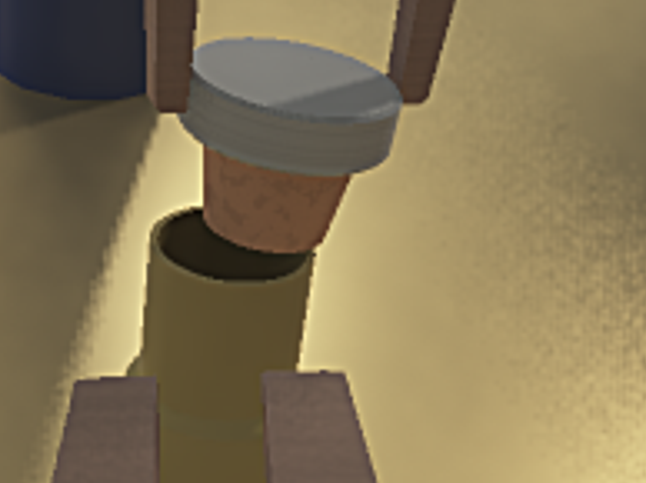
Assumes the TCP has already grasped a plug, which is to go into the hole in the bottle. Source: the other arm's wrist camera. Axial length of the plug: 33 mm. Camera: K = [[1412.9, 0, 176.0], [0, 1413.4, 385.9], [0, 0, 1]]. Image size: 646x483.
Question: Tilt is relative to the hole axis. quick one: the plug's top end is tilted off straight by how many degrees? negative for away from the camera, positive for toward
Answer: -3°
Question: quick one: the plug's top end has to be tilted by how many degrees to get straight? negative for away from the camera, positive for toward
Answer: +3°
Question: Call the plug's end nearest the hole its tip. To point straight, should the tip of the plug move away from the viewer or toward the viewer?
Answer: away
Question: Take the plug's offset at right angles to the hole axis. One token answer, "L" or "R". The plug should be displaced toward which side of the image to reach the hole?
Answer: L
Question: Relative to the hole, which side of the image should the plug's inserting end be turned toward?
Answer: Right
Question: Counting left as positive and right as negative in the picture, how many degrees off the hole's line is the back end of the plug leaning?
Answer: -4°
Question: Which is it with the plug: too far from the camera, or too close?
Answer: Too far from the camera, 2.2 mm.
